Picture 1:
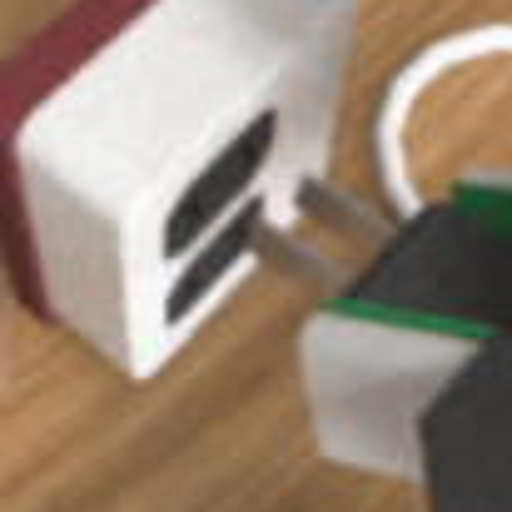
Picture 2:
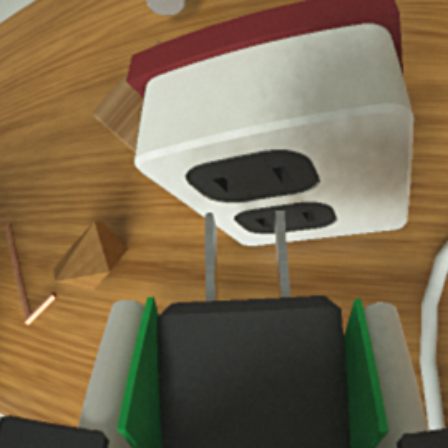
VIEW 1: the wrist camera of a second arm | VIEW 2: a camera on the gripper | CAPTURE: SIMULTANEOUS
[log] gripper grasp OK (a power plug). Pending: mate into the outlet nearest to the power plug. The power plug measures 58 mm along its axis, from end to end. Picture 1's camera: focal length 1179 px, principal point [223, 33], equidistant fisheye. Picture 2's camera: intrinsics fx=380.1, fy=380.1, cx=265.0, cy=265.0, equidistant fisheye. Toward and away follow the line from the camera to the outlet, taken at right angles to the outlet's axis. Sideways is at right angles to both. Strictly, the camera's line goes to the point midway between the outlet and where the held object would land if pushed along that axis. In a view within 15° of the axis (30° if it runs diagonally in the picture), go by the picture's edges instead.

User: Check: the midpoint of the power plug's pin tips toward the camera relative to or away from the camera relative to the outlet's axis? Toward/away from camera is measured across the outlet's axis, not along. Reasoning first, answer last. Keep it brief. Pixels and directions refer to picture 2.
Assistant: Picture 2: tip at [244, 216], outlet at [253, 180]
Picture 1: tip at [275, 208], outlet at [220, 185]
Let g be the gap along the axis, d the offset away from picture 2's camera, and s the offset to the right in picture 2
s ≈ -1.8 mm
In picture 2 it looks 6.8 mm out along the axis: 0.89 g + 0.45 d + 0.01 s = 6.8
In picture 1 it looks -1.9 mm across the axis (down is positive): 0.71 d - 0.7 s = -1.9
Solving: g = 9.9 mm, d = -4.5 mm
Answer: Toward

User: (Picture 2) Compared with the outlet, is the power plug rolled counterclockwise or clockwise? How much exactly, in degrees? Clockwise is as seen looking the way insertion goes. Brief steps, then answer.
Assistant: Across its tip, its midline runs from [207, 218] to [282, 214]
Matched to the outlet, that would run from [210, 223] to [281, 210]
So it's rolled about 20° clockwise
Answer: 20° clockwise
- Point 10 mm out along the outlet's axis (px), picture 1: [274, 224]
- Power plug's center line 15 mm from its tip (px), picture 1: [362, 267]
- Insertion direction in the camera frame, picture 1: [-0.77, -0.52, 0.36]
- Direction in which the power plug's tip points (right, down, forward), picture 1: [-0.79, -0.50, 0.35]
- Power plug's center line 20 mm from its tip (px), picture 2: [249, 324]
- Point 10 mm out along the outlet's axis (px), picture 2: [254, 225]
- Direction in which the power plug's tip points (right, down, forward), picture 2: [-0.06, -0.97, 0.25]
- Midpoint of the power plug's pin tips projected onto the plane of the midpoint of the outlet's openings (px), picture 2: [244, 170]
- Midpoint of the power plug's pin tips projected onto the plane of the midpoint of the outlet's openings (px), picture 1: [221, 169]
